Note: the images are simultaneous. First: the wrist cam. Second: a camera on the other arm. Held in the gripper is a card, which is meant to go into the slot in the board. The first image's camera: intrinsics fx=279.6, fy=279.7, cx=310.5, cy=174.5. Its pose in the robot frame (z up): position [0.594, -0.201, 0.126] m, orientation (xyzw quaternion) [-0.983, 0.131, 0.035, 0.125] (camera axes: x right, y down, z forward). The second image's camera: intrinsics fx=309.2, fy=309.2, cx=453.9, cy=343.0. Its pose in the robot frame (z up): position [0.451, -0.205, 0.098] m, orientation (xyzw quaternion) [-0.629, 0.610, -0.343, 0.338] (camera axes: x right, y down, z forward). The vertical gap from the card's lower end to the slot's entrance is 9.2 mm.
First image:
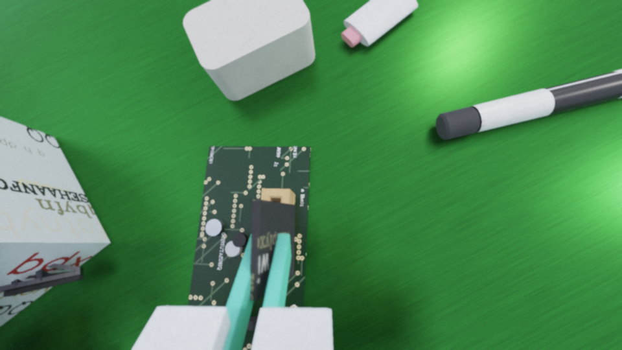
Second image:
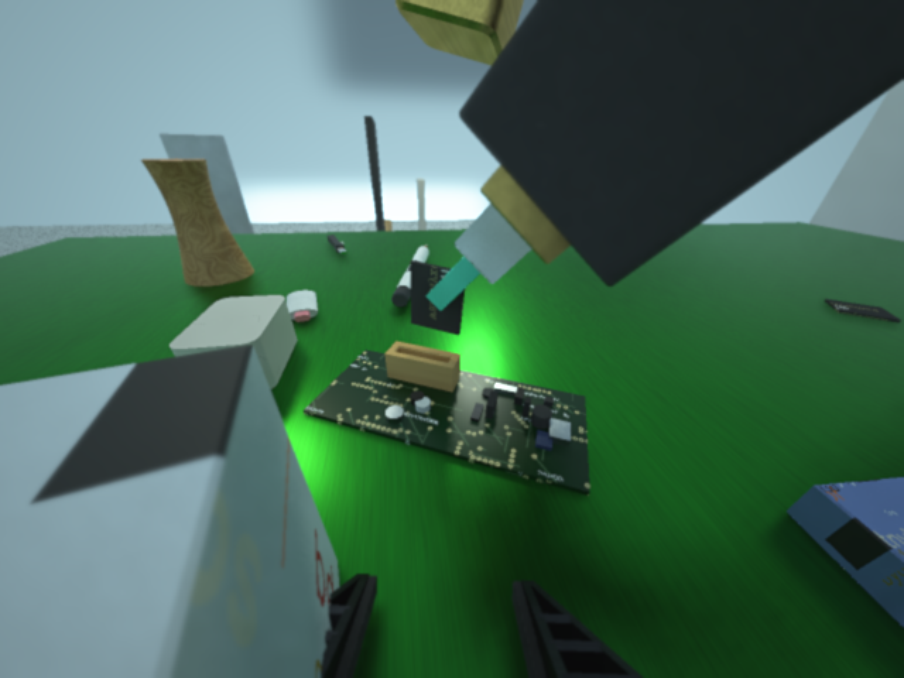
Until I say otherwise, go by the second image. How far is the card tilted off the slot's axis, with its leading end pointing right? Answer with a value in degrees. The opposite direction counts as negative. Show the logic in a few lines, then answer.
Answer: Leading end at (435, 328)
30 mm back along its center line: (438, 271)
If it were straight, that would be at (434, 266)
The difference has a component of 3.0 px right
At about 2.4 px/mm, that's 3.0 / 2.4 = 1.2 mm
Its tail end leans asin(1.2 / 30) = 2° that way, so its leading end points left
Answer: -2
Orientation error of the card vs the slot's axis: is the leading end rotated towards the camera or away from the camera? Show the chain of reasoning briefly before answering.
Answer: If it were straight, the card would be seen about 60° from end-on
It's seen about 52° from end-on
Its tail end leans 60 - 52 = 8° towards the camera, so its leading end points away from the camera
Answer: Away
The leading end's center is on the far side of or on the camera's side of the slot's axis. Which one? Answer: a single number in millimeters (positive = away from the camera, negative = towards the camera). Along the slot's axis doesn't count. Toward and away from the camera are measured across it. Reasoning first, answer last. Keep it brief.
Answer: The second image: leading end at (435, 328), slot at (423, 353)
The first image: leading end at (291, 238), slot at (272, 230)
Let g be the gap along the axis, d the offset away from the second image's camera, and s the offset to the right in the second image
s ≈ 6.2 mm
In the second image it looks 11.8 mm out along the axis: 0.83 g + 0.56 d - 0.01 s = 11.8
In the first image it looks -7.2 mm out along the axis: 0.24 g - 0.83 d - 0.5 s = -7.2
Solving: g = 9.2 mm, d = 7.6 mm
Answer: 7.6
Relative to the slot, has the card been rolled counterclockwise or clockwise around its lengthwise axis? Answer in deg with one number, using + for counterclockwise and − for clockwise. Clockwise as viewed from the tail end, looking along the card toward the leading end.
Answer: 1
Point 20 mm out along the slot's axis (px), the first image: (258, 228)
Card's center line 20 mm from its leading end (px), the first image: (271, 244)
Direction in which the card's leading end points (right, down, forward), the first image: [0.22, 0.14, 0.96]
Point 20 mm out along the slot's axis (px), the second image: (421, 315)
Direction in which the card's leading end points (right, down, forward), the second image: [-0.07, 0.76, 0.65]
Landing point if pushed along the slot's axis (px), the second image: (435, 344)
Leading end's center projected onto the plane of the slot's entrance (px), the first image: (295, 239)
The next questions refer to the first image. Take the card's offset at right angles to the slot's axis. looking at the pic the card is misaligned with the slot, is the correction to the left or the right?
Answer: to the left
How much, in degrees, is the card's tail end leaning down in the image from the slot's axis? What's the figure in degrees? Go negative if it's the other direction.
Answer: 5
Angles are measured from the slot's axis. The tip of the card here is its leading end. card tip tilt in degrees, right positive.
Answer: 7
